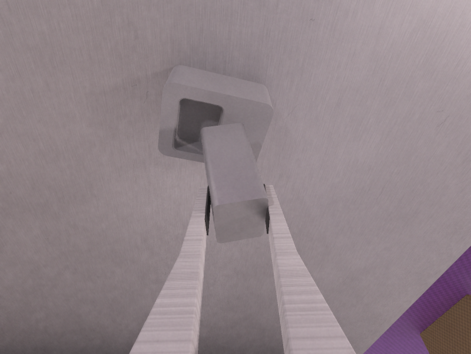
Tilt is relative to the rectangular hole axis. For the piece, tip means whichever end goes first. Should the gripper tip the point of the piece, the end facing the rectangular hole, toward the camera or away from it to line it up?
Away from it
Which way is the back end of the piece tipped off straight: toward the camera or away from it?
The back end is tipped away from the camera.
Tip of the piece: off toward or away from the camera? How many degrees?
Toward, 9°
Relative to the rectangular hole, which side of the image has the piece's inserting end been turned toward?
Left
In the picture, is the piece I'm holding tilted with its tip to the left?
Yes
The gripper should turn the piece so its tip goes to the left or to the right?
So the tip goes to the right.
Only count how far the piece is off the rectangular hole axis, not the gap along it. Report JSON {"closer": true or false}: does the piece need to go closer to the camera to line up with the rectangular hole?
{"closer": true}
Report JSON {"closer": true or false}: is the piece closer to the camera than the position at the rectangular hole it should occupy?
{"closer": false}
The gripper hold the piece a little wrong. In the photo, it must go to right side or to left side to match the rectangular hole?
Left side
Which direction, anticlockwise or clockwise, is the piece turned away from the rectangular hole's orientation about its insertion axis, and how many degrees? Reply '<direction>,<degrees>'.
anticlockwise,15
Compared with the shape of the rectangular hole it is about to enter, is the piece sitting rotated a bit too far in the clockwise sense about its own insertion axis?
No
